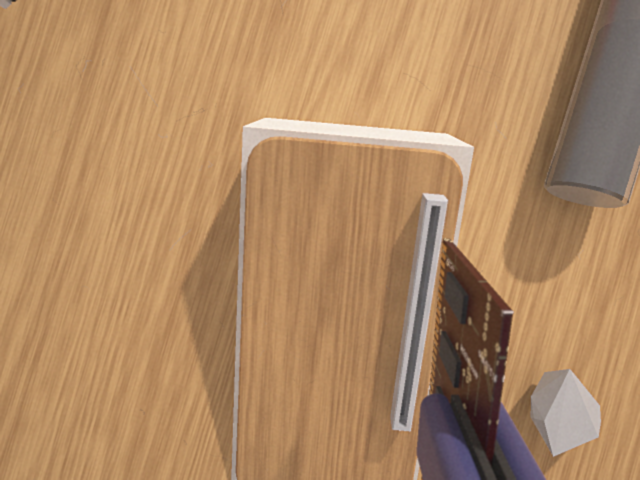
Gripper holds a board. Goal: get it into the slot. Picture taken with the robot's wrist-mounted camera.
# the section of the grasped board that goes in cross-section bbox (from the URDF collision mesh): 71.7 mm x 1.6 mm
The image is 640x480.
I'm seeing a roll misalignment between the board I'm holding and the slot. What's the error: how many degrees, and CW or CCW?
4° CCW
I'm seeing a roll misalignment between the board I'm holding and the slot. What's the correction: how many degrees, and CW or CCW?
4° CW
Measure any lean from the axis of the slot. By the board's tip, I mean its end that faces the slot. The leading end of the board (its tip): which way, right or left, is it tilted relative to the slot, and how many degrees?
Left, 3°
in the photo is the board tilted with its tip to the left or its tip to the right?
left
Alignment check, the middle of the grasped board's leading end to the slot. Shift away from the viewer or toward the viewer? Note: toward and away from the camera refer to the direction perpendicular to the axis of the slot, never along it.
toward
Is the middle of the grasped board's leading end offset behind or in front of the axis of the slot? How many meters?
0.002 m behind
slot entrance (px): (417, 324)
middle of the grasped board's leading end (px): (433, 374)
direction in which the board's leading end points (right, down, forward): [0.00, -0.28, 0.96]
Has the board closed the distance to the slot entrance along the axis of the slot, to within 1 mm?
no
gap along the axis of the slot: 0.024 m
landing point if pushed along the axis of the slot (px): (420, 330)
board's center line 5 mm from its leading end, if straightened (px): (436, 385)
